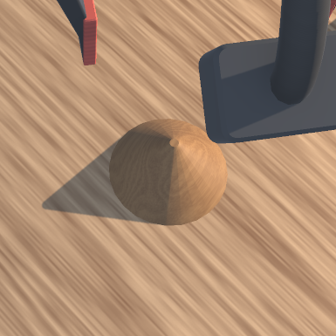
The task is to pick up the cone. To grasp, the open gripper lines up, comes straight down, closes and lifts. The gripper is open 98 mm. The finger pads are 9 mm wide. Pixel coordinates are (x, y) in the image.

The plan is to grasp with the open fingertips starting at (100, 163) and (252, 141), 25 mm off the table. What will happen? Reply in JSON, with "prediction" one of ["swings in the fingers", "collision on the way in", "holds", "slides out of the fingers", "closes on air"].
{"prediction": "slides out of the fingers"}
